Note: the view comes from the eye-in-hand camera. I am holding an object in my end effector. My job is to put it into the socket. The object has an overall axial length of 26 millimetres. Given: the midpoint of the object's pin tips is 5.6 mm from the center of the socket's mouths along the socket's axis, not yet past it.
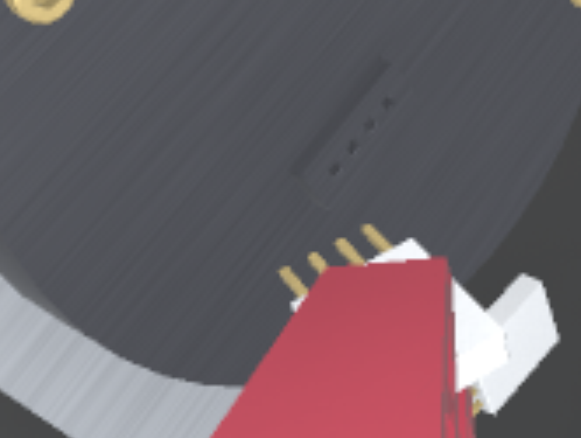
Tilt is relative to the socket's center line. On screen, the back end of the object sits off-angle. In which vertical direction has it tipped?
Down
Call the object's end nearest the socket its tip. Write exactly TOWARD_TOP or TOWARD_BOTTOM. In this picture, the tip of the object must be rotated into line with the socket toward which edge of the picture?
TOWARD_BOTTOM
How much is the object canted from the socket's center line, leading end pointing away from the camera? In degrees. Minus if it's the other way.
+8
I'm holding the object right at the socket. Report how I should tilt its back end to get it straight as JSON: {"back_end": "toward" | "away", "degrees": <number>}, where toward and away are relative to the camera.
{"back_end": "away", "degrees": 8}
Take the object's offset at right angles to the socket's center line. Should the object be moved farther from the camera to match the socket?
Yes
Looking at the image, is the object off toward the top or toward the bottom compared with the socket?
It's off toward the bottom of the image.
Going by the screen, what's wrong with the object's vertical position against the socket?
It's low
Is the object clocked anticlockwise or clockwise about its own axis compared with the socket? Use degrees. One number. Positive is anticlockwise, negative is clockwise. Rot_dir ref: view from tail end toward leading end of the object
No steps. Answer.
-18
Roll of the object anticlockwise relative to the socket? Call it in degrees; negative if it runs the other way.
-18
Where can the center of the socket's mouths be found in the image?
[362, 136]
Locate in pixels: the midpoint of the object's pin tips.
[326, 249]
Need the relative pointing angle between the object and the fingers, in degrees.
37 deg
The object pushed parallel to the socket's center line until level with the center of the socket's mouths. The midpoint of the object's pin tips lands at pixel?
[293, 234]
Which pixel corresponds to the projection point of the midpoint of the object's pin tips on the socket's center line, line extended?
[395, 149]
